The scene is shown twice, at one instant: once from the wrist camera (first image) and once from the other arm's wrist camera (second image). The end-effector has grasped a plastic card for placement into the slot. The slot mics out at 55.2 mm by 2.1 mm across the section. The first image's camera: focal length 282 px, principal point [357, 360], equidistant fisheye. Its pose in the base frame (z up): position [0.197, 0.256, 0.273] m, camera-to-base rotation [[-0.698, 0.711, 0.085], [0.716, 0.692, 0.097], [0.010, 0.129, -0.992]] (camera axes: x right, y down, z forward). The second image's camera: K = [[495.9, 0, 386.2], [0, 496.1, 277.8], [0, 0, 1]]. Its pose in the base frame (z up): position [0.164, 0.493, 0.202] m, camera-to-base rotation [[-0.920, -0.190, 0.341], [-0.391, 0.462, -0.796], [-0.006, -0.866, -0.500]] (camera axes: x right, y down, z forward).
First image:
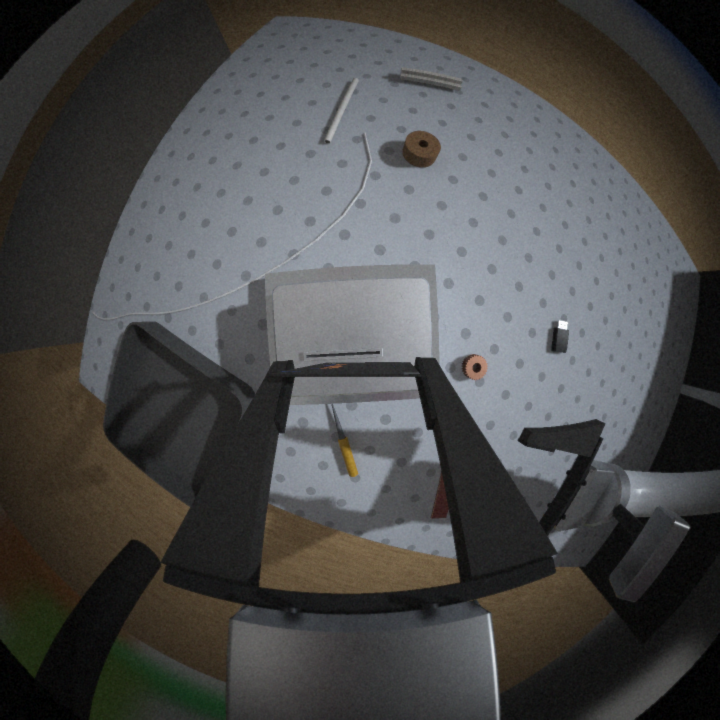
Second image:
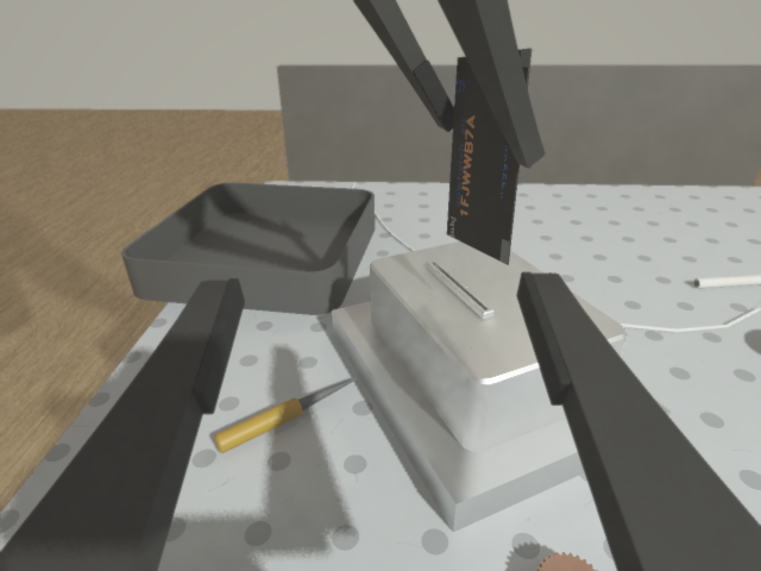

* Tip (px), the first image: [367, 362]
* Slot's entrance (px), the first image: [342, 354]
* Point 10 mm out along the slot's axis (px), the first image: [342, 355]
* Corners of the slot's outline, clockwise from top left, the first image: [306, 355], [379, 351], [379, 353], [306, 357]
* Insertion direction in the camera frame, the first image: [-0.01, -0.13, 0.99]
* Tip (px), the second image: [474, 248]
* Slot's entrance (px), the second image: [457, 284]
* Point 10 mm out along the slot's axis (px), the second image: [458, 267]
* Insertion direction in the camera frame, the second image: [0.01, 0.87, 0.50]
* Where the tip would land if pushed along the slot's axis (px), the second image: [469, 300]
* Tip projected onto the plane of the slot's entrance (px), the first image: [365, 357]

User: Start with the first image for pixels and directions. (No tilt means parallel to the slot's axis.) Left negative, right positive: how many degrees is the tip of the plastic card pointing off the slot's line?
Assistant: 9°

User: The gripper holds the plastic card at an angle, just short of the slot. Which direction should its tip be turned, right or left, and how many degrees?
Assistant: Left, 9 degrees

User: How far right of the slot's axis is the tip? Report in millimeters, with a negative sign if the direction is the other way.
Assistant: 17.1

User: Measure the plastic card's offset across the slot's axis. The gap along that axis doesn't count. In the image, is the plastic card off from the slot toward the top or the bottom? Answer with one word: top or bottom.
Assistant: bottom

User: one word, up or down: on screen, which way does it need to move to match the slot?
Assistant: up

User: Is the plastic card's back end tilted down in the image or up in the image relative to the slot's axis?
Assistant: Up
